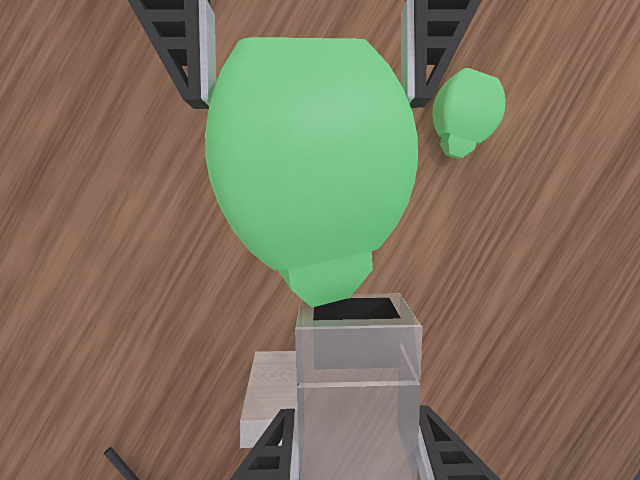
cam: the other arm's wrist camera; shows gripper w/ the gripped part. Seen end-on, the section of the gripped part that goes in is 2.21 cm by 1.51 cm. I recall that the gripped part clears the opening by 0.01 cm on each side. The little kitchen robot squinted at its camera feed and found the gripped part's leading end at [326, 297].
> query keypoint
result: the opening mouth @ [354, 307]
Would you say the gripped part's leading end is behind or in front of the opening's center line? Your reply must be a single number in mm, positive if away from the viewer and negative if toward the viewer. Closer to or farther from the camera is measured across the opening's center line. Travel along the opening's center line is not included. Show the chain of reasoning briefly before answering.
Tip at [326, 297], opening at [354, 307]
Gap along the axis ≈ 2.8 mm
Pushed straight in, it lands at [326, 306]
Its miss has a component of 1.3 px away from the viewer
Scale that way ≈ 1.37 px/mm
Offset = 1.3 / 1.37 = 0.9 mm
So: 0.9

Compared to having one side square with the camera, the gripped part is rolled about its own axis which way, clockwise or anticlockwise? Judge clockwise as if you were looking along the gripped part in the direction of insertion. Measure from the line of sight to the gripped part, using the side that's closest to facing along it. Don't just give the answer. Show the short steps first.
Across its tip, its midline runs from [307, 301] to [344, 292]
Square to the camera, that would run from [306, 299] to [345, 294]
So it's rolled about 18° anticlockwise
So: Anticlockwise

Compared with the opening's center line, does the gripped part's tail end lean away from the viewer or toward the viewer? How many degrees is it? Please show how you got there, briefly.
If it were straight, the gripped part would be seen about 70° from end-on
It's seen about 65° from end-on
Its tail end leans 70 - 65 = 5° toward the viewer, so its tip points away from the viewer
So: Toward, 5°

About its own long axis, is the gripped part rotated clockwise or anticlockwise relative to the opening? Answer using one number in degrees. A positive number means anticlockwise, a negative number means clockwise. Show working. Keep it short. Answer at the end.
Across its tip, its midline runs from [307, 301] to [344, 292]
Matched to the opening, that would run from [306, 299] to [345, 295]
So it's rolled about 20° anticlockwise
So: 20

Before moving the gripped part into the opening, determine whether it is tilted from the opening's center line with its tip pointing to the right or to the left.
Right

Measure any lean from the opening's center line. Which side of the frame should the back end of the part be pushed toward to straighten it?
Right

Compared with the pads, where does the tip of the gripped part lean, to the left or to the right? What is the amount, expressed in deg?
Right, 5°

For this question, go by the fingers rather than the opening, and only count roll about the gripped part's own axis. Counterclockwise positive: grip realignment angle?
-20°

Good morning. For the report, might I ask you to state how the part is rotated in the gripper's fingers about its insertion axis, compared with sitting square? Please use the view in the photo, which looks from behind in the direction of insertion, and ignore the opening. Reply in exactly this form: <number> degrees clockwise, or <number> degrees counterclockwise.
20 degrees counterclockwise

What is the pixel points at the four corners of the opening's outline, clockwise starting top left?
[314, 298], [389, 297], [401, 318], [313, 320]

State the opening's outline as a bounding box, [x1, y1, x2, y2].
[313, 297, 401, 320]

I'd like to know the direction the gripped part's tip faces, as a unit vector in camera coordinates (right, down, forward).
[0.09, 0.96, 0.25]

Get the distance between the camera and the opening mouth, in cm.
9.4 cm

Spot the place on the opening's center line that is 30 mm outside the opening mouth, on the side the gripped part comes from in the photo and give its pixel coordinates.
[354, 198]
